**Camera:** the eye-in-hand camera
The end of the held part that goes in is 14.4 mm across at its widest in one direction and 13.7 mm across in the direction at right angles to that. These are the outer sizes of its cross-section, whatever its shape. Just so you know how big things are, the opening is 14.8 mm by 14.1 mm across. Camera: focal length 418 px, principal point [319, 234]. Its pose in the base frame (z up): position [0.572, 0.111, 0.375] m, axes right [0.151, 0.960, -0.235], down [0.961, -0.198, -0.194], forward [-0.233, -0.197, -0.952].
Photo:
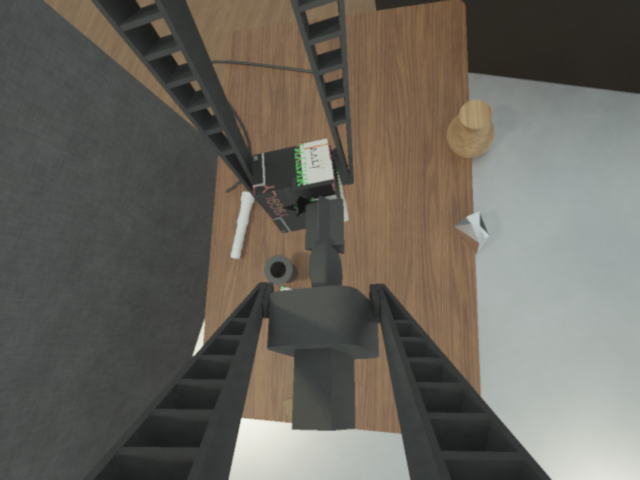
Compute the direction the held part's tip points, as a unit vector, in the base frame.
[-0.97, 0.12, -0.20]

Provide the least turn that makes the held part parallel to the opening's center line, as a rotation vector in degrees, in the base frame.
[-1, 0, 7]

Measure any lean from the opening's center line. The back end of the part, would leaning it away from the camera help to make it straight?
No

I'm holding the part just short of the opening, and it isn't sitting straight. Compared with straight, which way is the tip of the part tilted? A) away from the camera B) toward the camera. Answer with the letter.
B

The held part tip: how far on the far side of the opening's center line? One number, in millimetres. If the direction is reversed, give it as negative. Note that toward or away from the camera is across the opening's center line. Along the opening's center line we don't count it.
-2.0

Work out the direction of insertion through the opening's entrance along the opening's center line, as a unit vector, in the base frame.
[-0.98, 0.00, -0.20]

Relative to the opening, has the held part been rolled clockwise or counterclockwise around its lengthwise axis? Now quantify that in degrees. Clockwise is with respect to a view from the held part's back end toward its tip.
9° counterclockwise

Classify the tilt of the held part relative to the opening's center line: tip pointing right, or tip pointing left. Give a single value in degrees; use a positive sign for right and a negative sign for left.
6

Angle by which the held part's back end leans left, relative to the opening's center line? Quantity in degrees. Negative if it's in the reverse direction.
6

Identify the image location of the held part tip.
[326, 204]

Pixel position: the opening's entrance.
[305, 207]

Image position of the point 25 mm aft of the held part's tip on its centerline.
[326, 270]

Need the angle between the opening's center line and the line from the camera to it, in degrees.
61

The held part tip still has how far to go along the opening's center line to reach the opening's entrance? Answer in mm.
1.0 mm

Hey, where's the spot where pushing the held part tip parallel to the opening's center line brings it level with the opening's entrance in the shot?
[326, 202]
